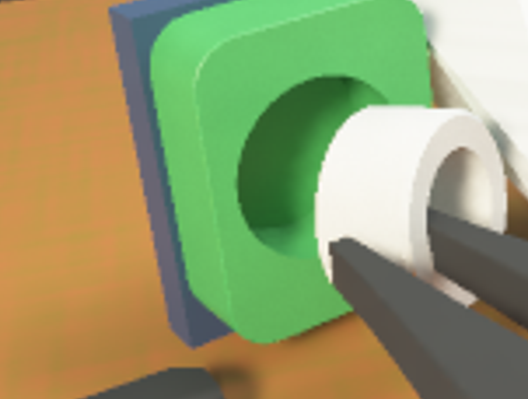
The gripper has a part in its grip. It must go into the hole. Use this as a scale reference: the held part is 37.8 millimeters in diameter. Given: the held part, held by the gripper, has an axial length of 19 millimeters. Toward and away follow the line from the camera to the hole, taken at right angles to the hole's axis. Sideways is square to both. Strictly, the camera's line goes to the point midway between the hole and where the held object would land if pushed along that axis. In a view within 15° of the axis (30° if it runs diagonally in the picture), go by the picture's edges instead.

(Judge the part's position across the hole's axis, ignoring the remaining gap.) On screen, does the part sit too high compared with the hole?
No
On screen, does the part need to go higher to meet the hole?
Yes
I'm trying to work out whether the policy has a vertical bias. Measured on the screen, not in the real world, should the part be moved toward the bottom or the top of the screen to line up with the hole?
Top
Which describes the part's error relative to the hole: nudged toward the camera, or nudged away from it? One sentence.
It's nudged away from the camera.
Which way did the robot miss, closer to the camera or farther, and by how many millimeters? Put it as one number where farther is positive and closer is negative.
+1.9 mm
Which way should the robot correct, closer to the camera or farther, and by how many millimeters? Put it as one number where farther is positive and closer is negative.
-1.9 mm
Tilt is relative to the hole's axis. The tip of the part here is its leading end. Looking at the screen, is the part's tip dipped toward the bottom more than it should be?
Yes
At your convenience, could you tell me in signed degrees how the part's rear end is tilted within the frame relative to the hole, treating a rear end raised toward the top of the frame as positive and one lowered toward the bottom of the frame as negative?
+22°
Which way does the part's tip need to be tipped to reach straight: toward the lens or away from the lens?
Away from the lens, by 15°.
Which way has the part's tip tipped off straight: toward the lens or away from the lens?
Toward the lens, by 15°.
